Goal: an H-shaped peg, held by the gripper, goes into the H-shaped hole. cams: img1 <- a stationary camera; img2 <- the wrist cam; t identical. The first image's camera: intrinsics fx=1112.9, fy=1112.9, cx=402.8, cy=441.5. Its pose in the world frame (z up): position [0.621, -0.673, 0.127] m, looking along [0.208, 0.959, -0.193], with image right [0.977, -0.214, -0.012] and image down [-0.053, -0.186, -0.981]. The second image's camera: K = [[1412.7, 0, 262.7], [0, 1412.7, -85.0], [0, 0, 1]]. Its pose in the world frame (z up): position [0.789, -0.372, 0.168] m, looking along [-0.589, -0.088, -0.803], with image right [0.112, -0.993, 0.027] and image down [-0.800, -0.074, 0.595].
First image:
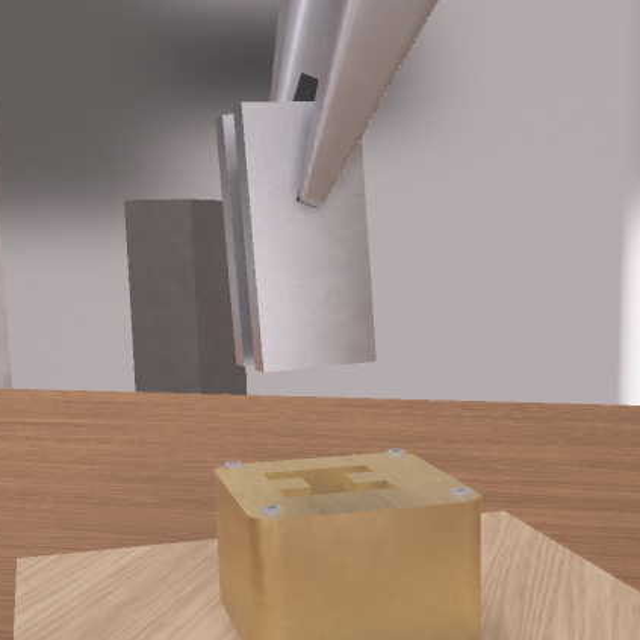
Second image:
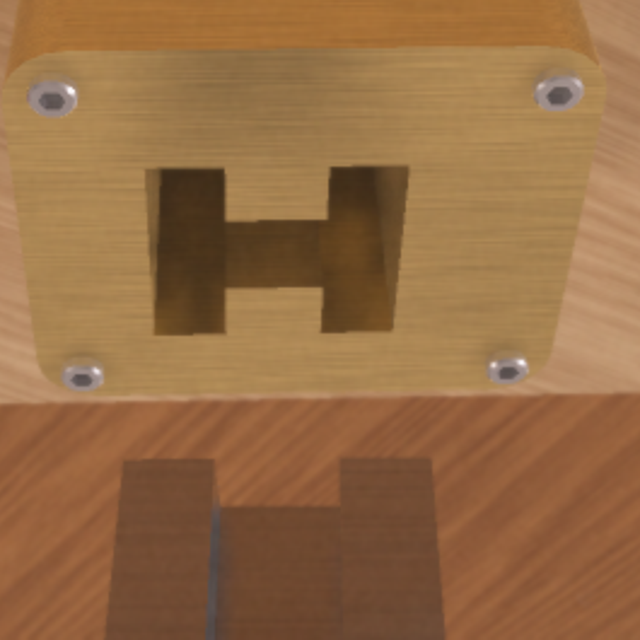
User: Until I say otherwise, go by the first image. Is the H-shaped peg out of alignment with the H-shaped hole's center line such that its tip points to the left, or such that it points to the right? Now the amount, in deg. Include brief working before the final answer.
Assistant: Tip at [304, 363]
50 mm back along its center line: [289, 162]
If it were straight, that would be at [298, 162]
The difference has a component of 9.7 px to the left
At about 4.05 px/mm, that's 9.7 / 4.05 = 2.4 mm
Its back end leans asin(2.4 / 50) = 3° that way, so its tip points to the right
Final answer: Right, 3 degrees
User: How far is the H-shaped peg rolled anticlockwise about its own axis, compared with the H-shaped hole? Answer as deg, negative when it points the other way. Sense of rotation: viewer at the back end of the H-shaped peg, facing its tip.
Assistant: +3
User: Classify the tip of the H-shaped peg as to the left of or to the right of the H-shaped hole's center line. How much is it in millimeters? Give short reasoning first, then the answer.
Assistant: Tip at [304, 363], H-shaped hole at [327, 480]
Gap along the axis ≈ 31.1 mm
Pushed straight in, it lands at [307, 481]
Its miss has a component of 19.9 px to the left
Scale that way ≈ 3.83 px/mm
Offset = 19.9 / 3.83 = 5.2 mm
Final answer: Left, 5.2 mm
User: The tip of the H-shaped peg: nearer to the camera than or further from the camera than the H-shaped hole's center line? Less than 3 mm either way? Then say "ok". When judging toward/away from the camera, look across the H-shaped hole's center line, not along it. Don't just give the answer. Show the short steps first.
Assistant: The first image: tip at [304, 363], H-shaped hole at [327, 480]
The second image: tip at [282, 536], H-shaped hole at [275, 254]
Let g be the gap along the axis, d the offset away from the first image's camera, and s the offset to the right in the first image
s ≈ -5.2 mm
In the first image it looks 30.1 mm out along the axis: 0.97 g + 0.23 d = 30.1
In the second image it looks -0.5 mm across the axis (right is positive): -0.96 d + 0.28 s = -0.5
Solving: g = 31.3 mm, d = -1.0 mm
Final answer: ok
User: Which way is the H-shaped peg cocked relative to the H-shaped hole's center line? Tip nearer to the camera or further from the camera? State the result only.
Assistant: Nearer
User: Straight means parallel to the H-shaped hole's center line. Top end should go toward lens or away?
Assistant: toward
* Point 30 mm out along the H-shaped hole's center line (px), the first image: [324, 366]
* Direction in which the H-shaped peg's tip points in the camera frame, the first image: [0.06, 0.98, 0.16]
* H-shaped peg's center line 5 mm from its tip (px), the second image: [282, 586]
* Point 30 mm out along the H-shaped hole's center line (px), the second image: [285, 496]
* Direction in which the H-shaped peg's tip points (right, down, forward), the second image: [0.02, -0.62, 0.78]
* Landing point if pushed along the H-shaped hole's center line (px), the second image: [272, 284]
